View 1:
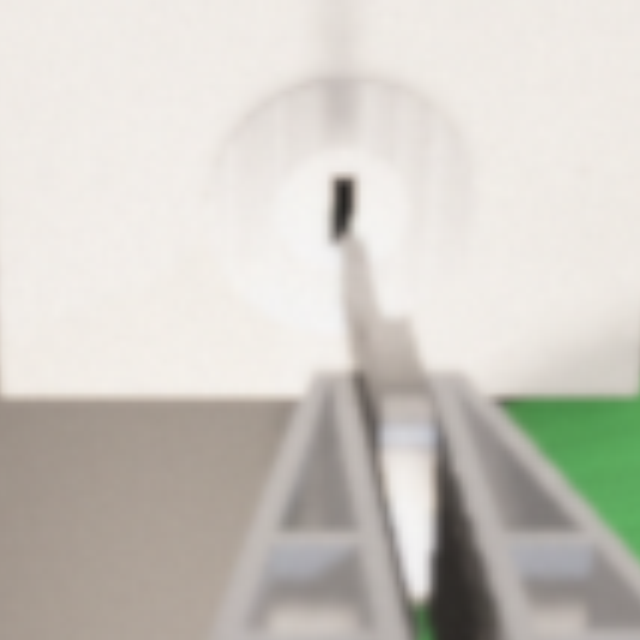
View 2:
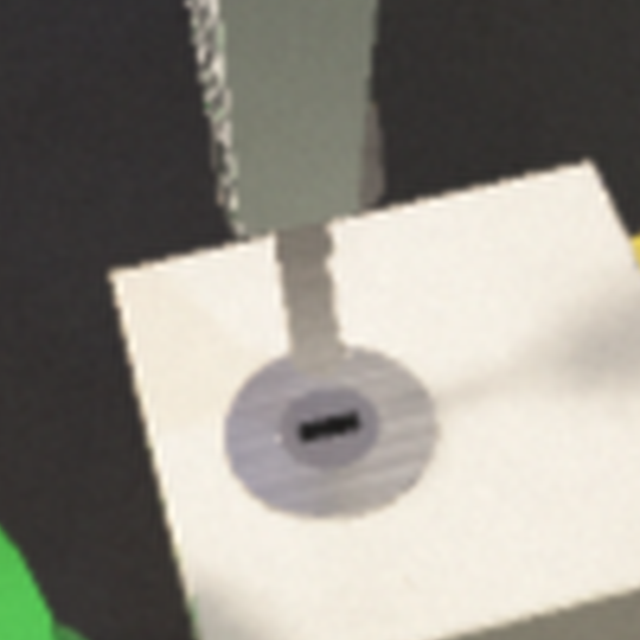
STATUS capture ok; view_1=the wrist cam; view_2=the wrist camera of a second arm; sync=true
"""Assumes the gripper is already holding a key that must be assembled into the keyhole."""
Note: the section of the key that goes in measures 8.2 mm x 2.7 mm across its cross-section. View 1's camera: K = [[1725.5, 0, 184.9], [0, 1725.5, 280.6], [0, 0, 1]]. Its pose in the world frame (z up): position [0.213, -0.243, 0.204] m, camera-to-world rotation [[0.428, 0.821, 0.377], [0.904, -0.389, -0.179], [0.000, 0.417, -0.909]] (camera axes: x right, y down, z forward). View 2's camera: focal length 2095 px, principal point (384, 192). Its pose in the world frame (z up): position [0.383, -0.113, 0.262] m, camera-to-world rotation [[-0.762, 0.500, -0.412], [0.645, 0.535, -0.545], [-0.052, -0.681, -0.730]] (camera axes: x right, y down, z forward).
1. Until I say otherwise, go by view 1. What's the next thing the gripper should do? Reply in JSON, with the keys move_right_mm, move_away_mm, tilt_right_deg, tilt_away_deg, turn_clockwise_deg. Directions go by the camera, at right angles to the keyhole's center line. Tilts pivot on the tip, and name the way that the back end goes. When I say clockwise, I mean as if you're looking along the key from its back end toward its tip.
{"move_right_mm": 0.1, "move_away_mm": 0.2, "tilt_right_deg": 0, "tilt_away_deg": 0, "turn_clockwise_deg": 0}

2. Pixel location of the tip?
(351, 255)

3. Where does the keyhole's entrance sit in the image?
(342, 210)

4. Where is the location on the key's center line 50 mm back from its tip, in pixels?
(403, 519)

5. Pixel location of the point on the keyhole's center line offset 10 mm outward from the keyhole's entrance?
(350, 246)

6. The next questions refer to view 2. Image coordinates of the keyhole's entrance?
(329, 427)

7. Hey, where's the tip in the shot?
(323, 369)

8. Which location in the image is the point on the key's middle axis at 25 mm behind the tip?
(308, 245)

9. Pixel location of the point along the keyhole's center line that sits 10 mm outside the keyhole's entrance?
(324, 382)

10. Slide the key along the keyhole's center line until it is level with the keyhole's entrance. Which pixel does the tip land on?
(330, 426)

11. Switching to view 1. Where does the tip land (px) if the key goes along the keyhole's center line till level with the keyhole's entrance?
(341, 209)
